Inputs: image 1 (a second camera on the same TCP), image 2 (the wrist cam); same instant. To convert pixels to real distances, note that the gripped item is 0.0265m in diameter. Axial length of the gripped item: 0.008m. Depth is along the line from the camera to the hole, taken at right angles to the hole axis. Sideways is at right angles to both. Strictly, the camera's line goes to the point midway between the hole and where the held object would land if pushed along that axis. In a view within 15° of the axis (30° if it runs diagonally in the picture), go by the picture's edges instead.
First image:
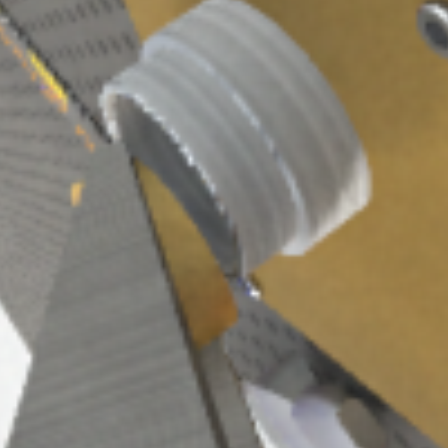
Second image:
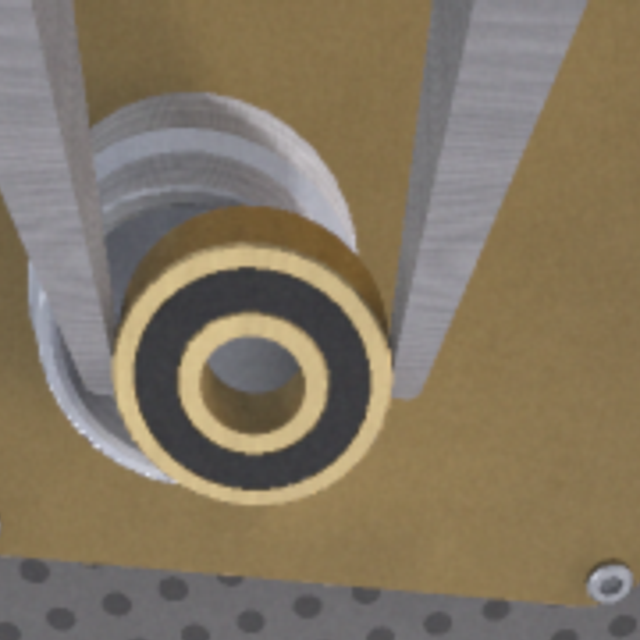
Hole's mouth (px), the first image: (168, 182)
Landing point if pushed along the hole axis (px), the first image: (194, 224)
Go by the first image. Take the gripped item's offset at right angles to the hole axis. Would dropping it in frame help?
No
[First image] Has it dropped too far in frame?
Yes
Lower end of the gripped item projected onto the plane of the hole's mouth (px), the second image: (254, 330)
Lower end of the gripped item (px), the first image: (175, 238)
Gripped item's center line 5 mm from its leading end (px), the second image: (253, 371)
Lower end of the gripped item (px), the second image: (254, 345)
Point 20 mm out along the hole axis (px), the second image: (183, 454)
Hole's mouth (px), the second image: (193, 350)
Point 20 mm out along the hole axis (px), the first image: (45, 269)
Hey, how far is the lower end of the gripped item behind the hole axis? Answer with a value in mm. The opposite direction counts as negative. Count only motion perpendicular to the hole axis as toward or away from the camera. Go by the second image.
-2.7
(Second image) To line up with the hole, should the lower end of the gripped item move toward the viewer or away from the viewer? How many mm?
2.7 mm away
